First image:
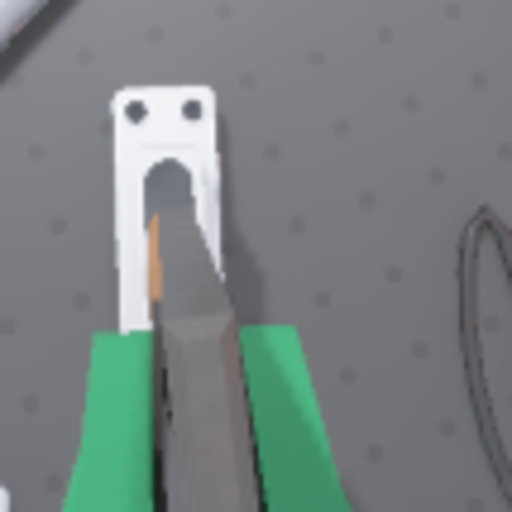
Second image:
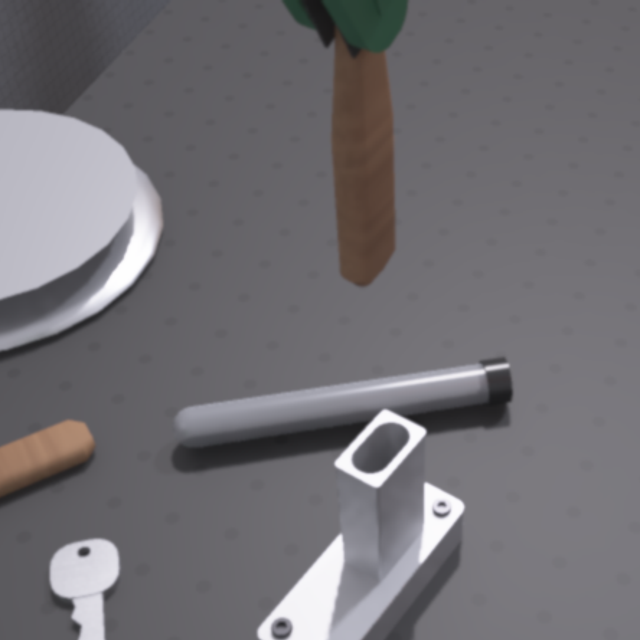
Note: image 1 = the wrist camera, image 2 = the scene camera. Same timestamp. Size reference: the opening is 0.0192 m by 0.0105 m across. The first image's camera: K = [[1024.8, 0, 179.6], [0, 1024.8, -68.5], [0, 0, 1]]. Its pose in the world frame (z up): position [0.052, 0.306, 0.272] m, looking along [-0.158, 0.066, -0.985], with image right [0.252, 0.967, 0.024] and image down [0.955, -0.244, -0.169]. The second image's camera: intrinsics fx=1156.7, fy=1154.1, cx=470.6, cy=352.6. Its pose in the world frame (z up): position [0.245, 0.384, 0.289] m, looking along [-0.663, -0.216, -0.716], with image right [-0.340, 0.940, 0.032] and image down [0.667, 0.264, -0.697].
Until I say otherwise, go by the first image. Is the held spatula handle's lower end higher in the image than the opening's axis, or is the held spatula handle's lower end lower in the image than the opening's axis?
Lower

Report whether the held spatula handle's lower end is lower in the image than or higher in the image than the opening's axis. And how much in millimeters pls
Lower, 2.2 mm

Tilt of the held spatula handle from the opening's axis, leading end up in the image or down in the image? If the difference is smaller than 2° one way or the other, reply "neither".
neither

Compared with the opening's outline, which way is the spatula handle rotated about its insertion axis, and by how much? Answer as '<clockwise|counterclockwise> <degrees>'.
counterclockwise 5
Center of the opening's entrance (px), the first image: (169, 206)
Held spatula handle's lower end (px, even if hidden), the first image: (177, 263)
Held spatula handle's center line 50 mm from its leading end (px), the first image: (188, 342)
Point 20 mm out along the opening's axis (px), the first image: (171, 217)
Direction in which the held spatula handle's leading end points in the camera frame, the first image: [-0.02, 0.17, 0.99]
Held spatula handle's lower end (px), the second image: (368, 272)
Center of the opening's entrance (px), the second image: (381, 447)
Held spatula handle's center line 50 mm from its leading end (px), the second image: (360, 73)
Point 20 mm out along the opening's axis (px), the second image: (379, 395)
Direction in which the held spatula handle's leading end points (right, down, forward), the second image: [-0.03, 0.70, 0.72]
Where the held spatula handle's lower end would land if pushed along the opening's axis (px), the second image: (376, 453)
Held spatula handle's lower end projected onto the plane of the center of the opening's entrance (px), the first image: (170, 217)
